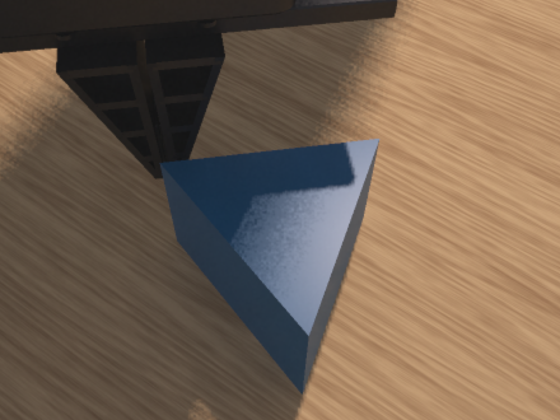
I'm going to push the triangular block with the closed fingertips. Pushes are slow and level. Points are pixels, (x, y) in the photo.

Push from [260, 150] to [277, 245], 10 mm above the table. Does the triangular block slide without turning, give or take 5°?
Yes
